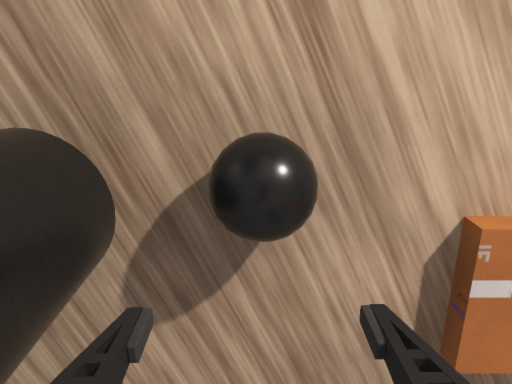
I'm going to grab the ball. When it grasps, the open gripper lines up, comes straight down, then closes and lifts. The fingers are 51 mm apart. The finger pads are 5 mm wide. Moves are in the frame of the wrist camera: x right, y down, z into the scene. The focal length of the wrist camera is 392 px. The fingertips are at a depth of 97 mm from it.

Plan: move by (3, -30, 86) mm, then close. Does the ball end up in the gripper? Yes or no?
Yes
